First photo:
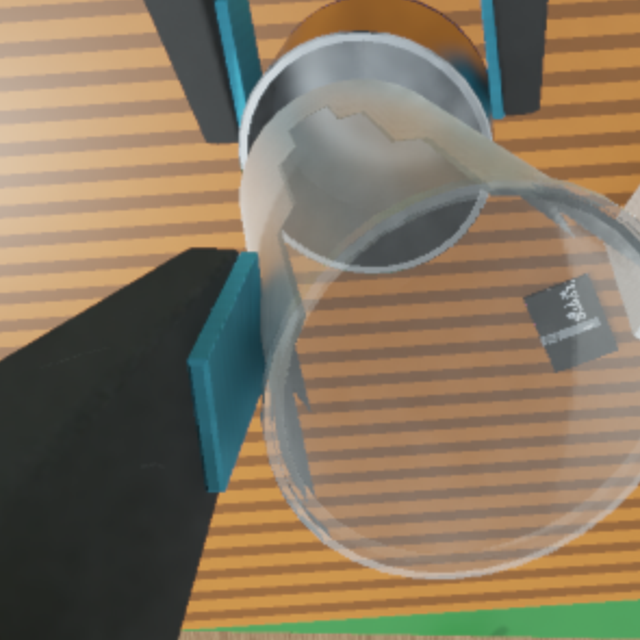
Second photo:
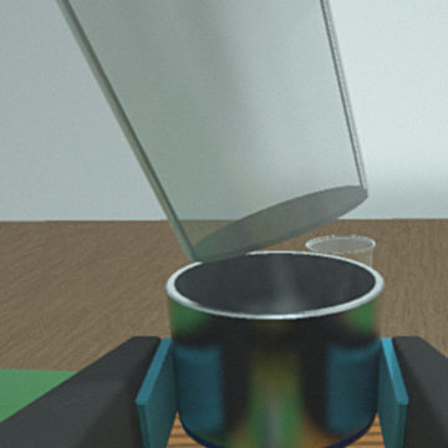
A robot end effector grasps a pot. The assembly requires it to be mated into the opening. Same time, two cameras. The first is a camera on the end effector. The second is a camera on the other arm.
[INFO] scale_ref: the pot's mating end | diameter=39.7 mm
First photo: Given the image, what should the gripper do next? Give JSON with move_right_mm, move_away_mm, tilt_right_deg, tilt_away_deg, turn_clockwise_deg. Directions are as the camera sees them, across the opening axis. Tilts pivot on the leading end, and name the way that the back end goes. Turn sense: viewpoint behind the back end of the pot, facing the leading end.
{"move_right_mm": -0.4, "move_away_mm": -2.3, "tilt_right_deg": -18, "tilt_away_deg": 7, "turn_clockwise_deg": 0}
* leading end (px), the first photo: x=358, y=194
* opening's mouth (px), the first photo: x=366, y=159
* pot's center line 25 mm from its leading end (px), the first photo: x=395, y=250
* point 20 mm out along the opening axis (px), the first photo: x=353, y=202
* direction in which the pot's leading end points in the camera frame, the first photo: [-0.32, -0.43, 0.85]
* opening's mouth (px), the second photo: x=275, y=278
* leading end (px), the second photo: x=277, y=223
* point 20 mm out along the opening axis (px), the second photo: x=273, y=180
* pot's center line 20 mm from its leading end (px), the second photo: x=242, y=125
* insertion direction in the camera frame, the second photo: [0.00, 0.90, 0.43]
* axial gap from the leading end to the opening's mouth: 11 mm
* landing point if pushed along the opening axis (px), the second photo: x=278, y=275
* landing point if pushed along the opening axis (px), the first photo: x=364, y=171
